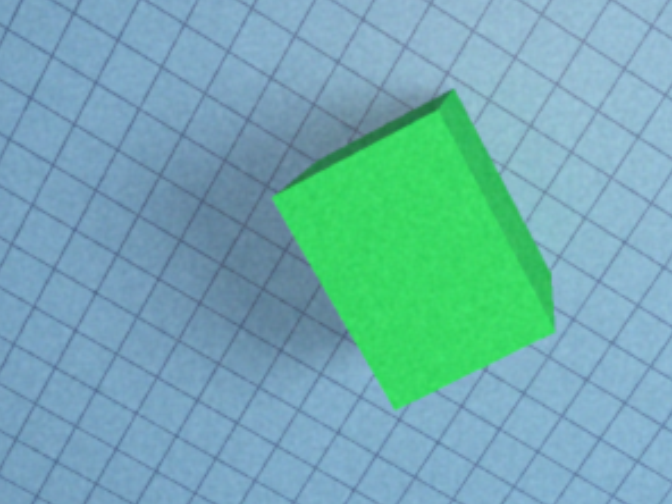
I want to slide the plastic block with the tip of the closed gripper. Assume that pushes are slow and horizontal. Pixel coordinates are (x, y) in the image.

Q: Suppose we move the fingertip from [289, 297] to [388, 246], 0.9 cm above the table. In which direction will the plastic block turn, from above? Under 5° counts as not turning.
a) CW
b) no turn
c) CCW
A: b

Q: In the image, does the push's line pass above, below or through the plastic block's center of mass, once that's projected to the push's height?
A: Through it

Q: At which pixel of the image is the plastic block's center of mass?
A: [426, 239]

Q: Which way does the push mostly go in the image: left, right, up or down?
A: right
